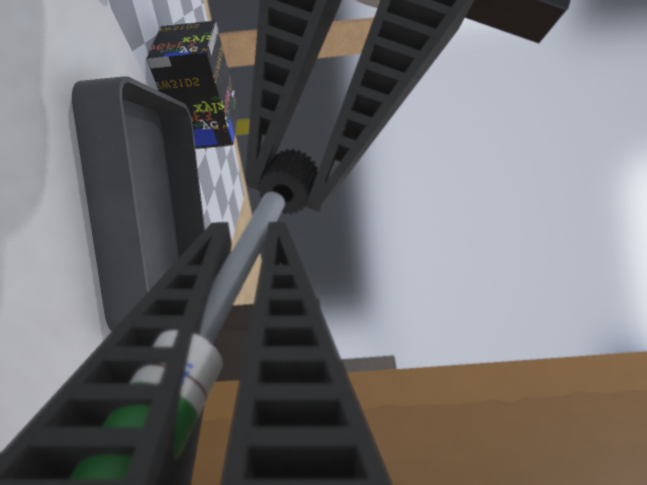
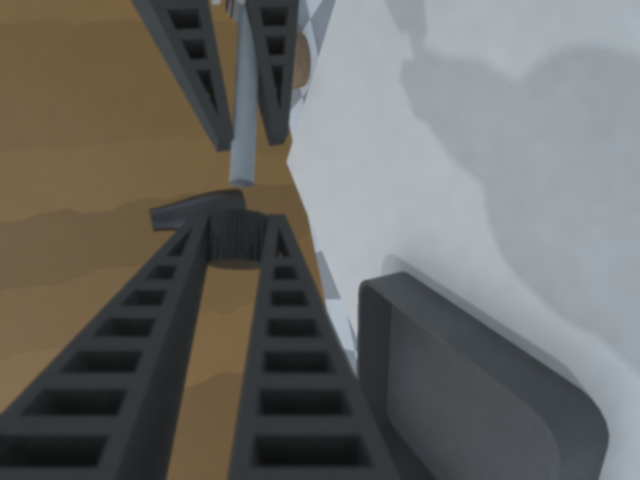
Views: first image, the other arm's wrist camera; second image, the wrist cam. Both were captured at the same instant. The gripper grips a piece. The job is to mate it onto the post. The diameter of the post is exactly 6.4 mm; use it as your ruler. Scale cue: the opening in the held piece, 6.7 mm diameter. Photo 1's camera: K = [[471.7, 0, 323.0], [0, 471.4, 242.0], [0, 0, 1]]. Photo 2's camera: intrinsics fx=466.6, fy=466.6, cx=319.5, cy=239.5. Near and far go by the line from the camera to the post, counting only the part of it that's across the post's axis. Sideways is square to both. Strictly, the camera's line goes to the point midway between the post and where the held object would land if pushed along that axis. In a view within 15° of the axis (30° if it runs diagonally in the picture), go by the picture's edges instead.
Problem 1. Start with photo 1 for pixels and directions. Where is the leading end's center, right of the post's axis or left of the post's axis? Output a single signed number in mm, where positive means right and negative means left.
1.2

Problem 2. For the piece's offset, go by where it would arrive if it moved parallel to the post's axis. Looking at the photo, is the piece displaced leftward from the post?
No

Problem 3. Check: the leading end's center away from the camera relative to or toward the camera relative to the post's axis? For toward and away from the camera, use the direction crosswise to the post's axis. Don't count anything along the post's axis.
away

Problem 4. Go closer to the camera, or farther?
Closer.

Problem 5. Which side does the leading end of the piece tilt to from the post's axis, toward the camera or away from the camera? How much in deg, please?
0°
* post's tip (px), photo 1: x=273, y=201
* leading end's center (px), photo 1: x=282, y=193
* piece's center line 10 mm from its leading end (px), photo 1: x=292, y=175
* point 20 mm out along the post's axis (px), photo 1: x=294, y=165
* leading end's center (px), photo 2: x=239, y=217
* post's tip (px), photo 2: x=241, y=183
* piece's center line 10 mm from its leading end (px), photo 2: x=238, y=253
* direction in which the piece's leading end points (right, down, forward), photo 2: [0.00, -0.97, 0.23]
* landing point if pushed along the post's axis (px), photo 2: x=241, y=187
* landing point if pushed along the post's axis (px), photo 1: x=274, y=209

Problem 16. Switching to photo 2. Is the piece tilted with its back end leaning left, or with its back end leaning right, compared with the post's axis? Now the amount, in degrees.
0°

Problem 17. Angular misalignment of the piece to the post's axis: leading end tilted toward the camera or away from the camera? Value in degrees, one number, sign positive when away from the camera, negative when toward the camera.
0
